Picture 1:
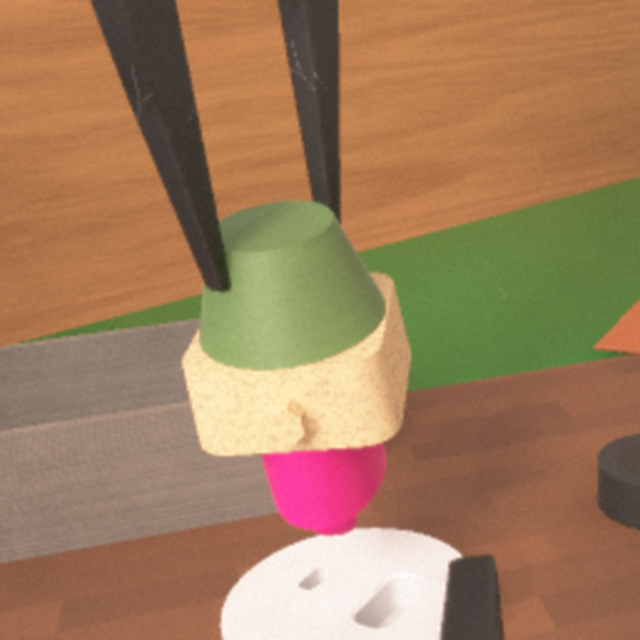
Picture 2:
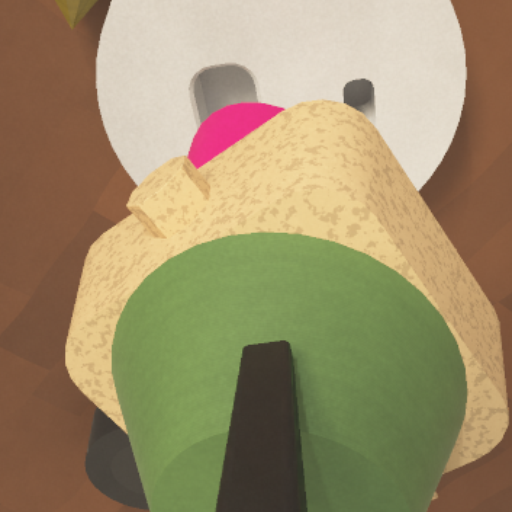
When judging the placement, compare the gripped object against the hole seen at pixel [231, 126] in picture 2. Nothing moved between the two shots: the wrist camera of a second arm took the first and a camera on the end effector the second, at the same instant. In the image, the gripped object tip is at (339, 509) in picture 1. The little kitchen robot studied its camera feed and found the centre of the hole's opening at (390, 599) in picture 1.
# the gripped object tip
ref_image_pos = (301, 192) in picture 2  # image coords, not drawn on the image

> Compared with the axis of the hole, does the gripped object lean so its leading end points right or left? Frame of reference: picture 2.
right
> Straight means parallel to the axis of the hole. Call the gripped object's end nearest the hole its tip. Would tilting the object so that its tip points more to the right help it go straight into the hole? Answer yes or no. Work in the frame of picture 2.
no
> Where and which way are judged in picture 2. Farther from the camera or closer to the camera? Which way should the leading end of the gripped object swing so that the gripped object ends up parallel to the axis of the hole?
closer
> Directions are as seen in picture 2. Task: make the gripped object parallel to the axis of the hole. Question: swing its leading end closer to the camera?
yes
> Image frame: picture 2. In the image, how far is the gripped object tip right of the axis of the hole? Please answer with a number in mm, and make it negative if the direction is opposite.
16
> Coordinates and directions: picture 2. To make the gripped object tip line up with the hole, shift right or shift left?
left
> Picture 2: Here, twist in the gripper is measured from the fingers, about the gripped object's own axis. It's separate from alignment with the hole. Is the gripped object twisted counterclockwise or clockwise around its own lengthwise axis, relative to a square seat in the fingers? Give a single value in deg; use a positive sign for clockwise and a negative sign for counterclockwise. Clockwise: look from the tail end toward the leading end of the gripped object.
-26
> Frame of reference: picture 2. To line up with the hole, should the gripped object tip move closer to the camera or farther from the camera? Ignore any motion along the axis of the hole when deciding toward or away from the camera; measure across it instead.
farther
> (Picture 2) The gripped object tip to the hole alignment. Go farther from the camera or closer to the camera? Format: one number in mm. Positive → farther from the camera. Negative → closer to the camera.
2
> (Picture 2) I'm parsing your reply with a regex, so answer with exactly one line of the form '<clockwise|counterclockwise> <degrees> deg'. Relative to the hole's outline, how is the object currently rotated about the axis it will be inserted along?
counterclockwise 27 deg
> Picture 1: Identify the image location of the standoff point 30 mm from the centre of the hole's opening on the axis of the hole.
(379, 523)
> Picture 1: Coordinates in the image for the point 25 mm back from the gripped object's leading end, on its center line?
(324, 445)
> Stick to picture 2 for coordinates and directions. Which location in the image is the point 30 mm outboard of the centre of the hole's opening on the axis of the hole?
(227, 196)
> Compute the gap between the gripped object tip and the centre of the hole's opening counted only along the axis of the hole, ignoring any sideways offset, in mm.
31
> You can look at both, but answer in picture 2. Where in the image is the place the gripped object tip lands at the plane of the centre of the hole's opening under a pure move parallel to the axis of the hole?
(297, 119)
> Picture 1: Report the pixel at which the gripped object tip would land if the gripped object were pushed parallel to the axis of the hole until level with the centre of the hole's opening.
(352, 586)
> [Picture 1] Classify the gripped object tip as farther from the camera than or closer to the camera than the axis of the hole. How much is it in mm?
11 mm farther
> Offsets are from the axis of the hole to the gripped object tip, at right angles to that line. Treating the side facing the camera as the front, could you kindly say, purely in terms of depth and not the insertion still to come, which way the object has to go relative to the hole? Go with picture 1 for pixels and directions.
Toward the front
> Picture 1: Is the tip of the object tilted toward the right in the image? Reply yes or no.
yes
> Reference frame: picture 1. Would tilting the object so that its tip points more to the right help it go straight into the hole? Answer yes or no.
no
